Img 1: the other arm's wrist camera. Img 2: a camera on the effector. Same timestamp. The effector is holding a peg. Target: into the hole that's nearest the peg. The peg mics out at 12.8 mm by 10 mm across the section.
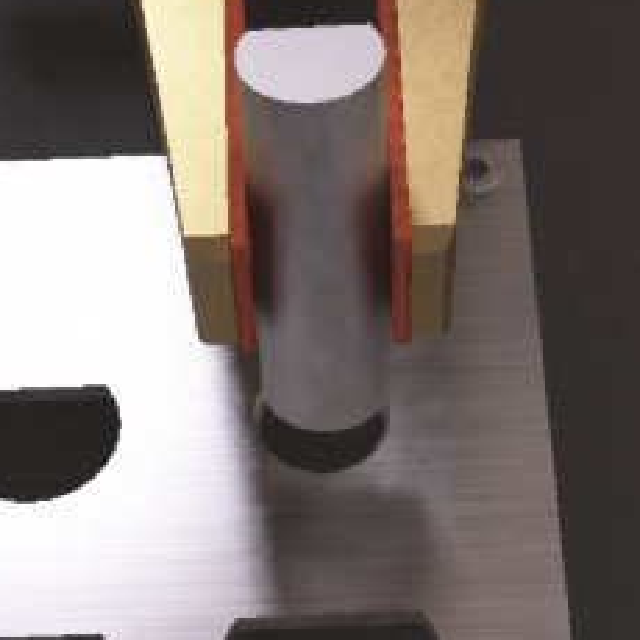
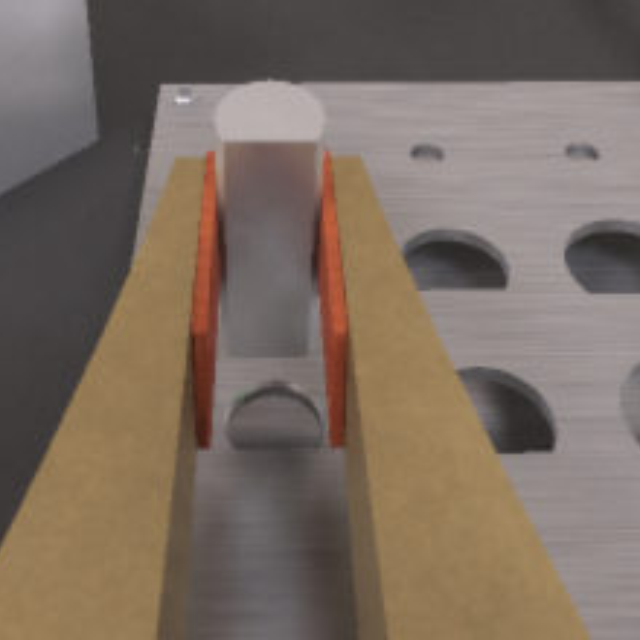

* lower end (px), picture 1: (327, 383)
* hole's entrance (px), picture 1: (321, 416)
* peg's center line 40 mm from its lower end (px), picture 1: (309, 58)
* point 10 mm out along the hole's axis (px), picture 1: (318, 360)
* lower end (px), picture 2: (268, 333)
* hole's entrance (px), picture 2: (274, 422)
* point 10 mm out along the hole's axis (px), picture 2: (274, 369)
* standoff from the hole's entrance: 12 mm
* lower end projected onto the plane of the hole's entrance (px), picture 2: (268, 396)
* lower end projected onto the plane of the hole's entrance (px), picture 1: (330, 450)
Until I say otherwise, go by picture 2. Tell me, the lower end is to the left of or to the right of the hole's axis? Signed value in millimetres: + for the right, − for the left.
-1
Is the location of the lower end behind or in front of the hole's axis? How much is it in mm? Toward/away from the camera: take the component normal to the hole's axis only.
behind, 4 mm
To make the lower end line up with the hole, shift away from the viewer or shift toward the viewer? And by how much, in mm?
toward, 4 mm
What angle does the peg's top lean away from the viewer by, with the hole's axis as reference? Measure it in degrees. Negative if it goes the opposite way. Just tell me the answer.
-9.0
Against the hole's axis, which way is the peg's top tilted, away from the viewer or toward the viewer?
toward
